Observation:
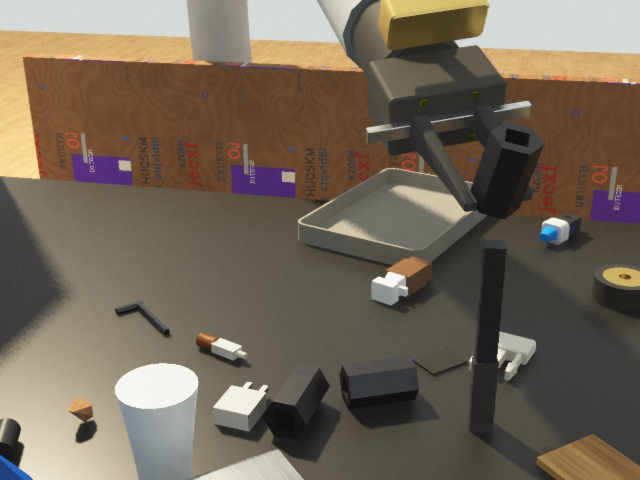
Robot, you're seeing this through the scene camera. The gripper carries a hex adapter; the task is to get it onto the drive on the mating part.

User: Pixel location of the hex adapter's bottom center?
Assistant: (493, 202)
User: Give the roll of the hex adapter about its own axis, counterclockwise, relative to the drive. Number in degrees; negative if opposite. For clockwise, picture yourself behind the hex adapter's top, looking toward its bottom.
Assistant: -8.4
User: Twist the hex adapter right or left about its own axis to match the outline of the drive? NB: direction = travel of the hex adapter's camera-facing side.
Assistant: Right
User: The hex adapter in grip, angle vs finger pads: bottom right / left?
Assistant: Left
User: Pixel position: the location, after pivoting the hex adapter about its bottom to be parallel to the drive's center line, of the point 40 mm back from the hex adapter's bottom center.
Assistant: (498, 136)
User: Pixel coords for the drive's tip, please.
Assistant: (494, 244)
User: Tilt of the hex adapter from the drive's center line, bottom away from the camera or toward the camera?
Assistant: Away
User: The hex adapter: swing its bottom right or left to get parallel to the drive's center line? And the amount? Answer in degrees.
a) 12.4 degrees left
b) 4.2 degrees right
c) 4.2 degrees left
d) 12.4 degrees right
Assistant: d
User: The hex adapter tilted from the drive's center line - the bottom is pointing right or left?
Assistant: Left
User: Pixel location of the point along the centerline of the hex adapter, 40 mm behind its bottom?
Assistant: (513, 147)
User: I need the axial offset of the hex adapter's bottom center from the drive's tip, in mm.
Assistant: 24.6 mm
